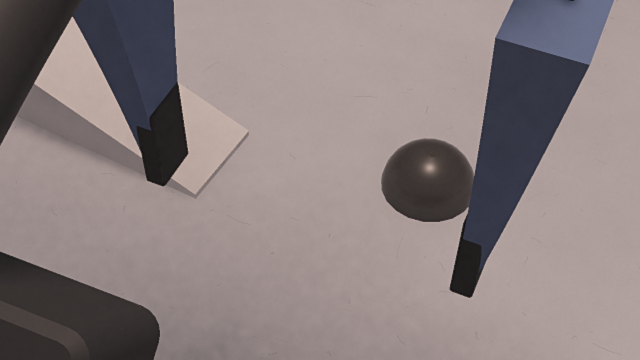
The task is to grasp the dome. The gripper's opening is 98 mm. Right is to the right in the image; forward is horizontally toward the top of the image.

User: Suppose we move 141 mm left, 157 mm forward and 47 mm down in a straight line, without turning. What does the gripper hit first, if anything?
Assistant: Nothing
